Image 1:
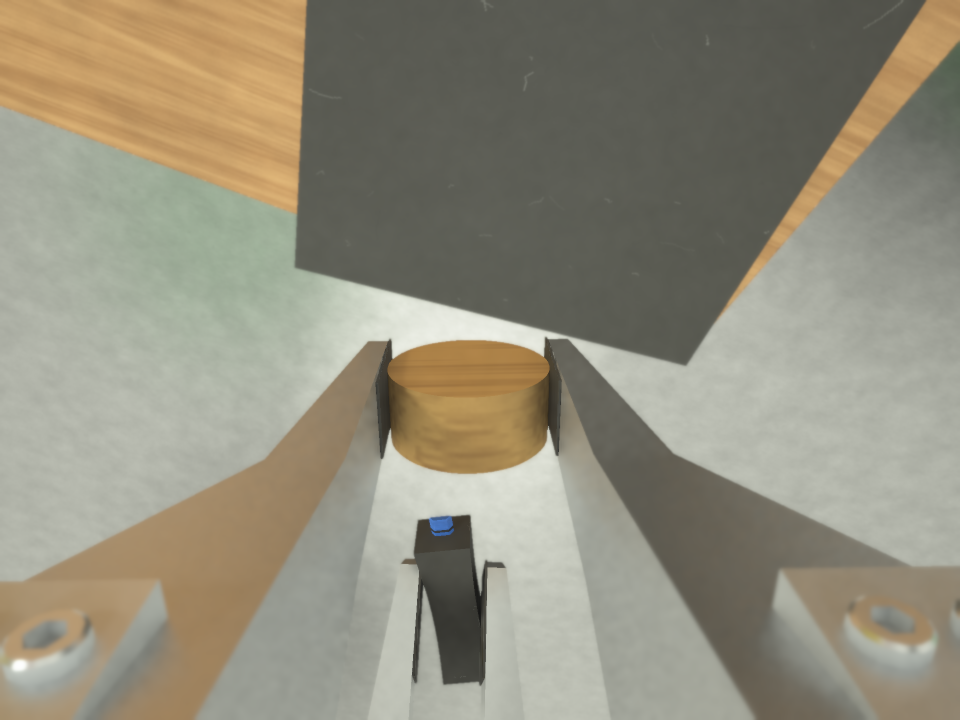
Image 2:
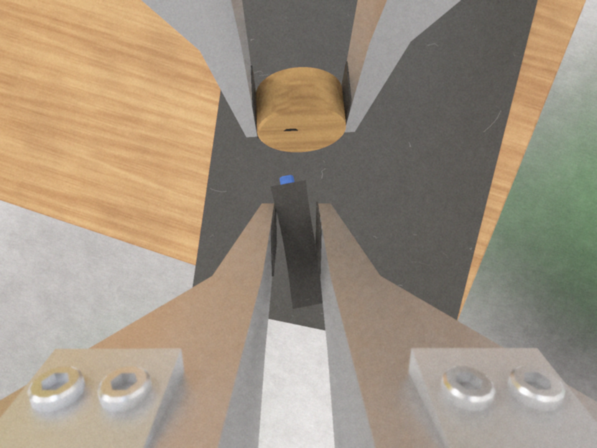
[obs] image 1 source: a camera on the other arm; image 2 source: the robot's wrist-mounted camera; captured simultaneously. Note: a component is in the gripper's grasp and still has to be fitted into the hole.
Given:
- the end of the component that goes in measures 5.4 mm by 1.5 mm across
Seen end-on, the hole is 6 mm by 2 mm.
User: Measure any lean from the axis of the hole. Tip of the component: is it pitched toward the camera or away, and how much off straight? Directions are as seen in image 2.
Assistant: Toward, 6°

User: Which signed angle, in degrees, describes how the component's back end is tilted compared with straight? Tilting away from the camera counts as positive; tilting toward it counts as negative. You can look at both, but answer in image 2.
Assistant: +6°

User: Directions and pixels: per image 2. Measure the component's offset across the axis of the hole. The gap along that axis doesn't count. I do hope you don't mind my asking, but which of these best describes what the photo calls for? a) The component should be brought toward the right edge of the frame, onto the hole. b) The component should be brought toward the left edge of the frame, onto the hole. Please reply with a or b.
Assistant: a

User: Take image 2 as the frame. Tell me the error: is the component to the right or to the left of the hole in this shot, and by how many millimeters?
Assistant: To the left, 3.0 millimeters

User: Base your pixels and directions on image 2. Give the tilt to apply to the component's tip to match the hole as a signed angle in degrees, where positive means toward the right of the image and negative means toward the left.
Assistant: +7°
